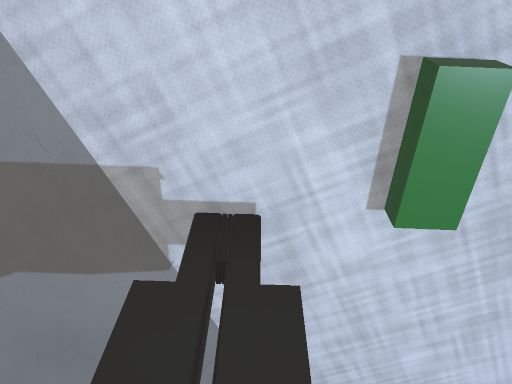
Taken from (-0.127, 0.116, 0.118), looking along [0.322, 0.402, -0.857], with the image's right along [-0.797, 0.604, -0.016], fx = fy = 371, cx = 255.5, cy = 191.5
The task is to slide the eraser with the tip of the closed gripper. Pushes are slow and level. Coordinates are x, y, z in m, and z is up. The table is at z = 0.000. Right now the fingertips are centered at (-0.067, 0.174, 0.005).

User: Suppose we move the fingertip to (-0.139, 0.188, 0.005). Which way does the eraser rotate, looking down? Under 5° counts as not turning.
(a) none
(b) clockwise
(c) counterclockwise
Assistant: a
